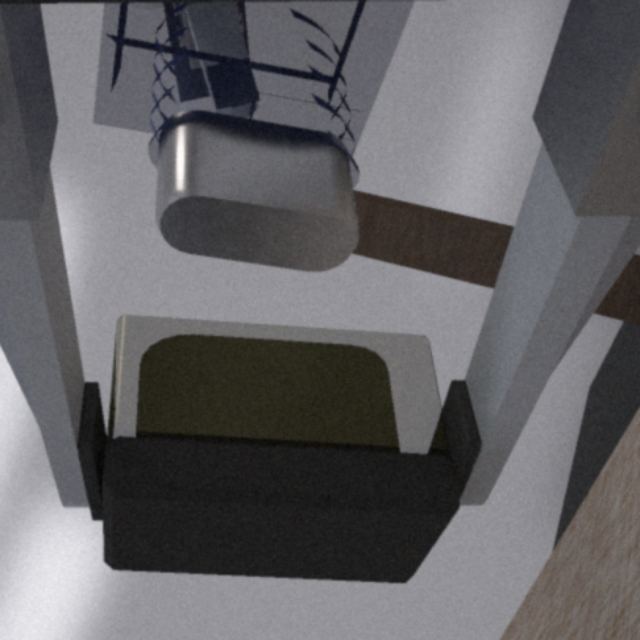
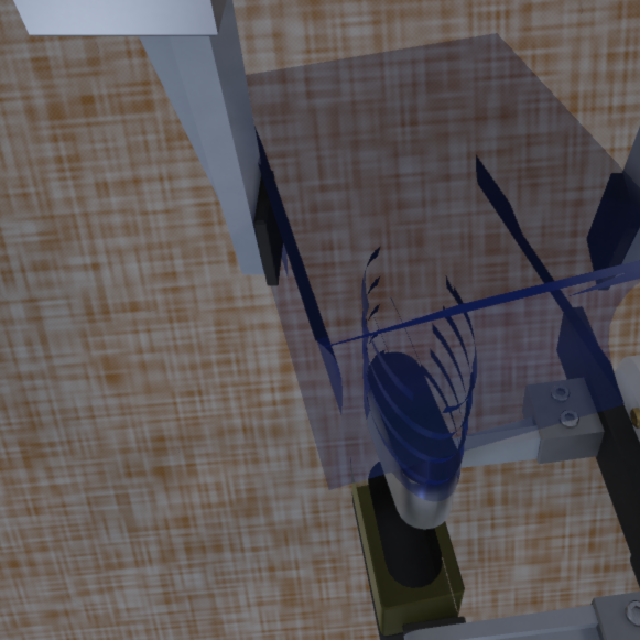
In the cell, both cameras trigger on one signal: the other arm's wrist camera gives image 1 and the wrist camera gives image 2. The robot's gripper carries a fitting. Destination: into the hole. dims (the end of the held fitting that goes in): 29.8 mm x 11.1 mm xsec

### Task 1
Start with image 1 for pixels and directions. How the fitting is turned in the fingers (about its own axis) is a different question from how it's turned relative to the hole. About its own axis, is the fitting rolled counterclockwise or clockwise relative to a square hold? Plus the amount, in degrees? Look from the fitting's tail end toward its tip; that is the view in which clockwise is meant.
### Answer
Counterclockwise, 19°
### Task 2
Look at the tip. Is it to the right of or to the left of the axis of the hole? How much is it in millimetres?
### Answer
0.0 mm
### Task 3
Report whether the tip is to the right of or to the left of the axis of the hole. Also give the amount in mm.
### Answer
0.0 mm
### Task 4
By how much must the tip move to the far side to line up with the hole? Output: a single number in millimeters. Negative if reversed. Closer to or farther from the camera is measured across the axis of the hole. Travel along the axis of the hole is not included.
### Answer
0.0
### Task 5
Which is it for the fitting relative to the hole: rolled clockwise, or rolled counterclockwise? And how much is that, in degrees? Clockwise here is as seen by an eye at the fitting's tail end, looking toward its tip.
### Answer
Counterclockwise, 6°
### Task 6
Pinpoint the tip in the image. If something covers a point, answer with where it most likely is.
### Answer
(258, 235)
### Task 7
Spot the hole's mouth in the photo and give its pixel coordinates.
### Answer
(264, 373)
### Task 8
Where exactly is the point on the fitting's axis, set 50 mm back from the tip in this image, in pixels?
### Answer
(249, 39)
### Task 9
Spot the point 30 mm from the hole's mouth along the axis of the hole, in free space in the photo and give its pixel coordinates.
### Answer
(257, 214)
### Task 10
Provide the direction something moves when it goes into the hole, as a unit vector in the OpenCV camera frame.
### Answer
[-0.01, 0.84, -0.55]
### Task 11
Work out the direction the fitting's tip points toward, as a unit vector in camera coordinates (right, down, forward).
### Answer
[-0.01, 0.84, -0.55]
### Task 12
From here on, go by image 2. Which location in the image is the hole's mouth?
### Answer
(403, 518)
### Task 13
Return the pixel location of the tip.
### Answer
(407, 463)
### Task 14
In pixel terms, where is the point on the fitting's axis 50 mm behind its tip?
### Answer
(417, 305)
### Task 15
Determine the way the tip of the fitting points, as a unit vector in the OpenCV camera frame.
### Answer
[0.02, 0.72, 0.69]
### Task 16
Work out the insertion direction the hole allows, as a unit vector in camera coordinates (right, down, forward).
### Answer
[0.02, 0.72, 0.69]
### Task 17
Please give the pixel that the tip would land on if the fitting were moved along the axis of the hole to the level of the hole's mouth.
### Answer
(403, 517)
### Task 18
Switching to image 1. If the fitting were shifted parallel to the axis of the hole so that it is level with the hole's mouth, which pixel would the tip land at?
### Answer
(264, 373)
